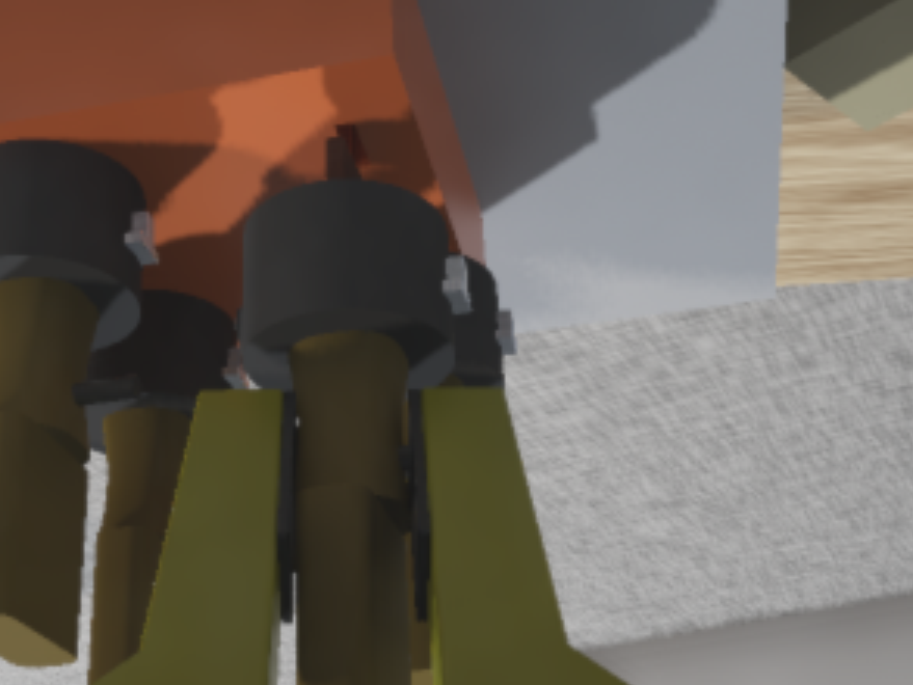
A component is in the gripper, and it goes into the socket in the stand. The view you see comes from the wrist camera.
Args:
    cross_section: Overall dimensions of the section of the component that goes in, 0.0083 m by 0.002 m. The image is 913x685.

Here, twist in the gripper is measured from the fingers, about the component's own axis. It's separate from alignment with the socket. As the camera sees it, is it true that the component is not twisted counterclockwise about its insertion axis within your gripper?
No
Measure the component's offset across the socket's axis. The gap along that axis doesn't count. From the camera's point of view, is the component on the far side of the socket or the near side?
The near side
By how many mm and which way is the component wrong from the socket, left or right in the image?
1 mm left
